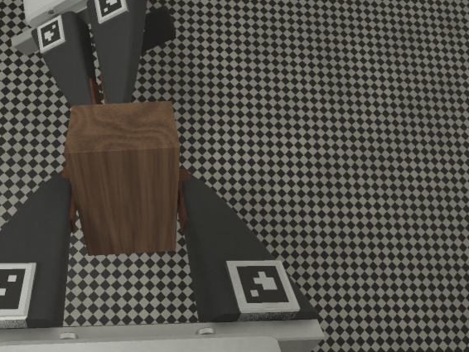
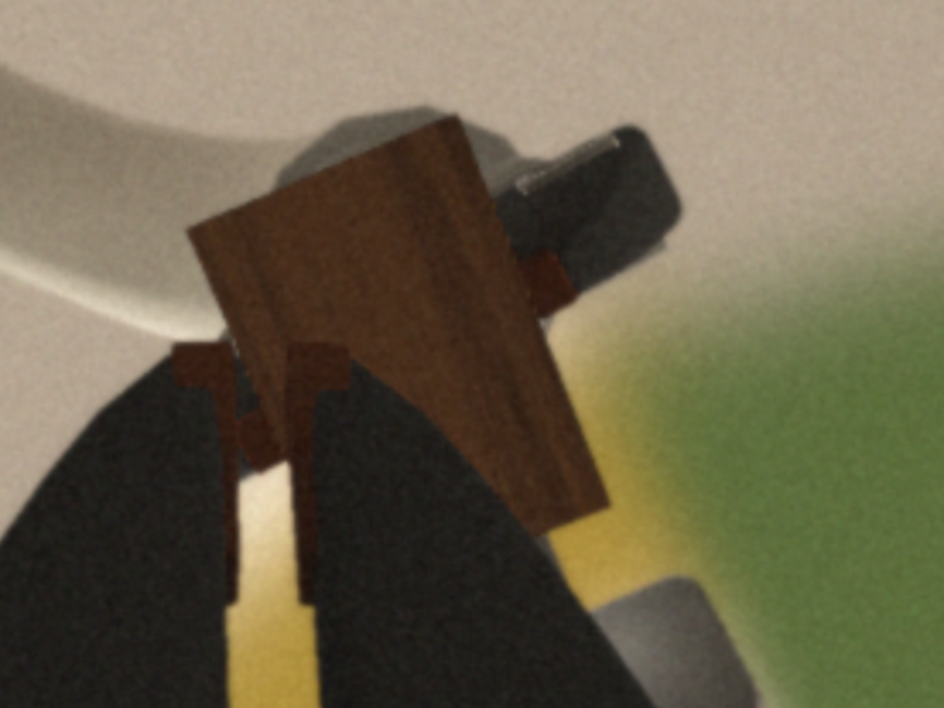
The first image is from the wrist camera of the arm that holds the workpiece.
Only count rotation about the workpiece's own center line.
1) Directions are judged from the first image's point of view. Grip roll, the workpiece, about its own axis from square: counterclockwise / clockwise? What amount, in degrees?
counterclockwise, 7°
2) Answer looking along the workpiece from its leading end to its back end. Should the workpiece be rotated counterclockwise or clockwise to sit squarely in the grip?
counterclockwise
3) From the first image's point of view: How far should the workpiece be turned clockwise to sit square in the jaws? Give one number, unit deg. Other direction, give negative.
+7
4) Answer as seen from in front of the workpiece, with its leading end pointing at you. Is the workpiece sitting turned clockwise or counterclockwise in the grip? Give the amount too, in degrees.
clockwise, 7°
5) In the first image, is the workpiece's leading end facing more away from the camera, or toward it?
away
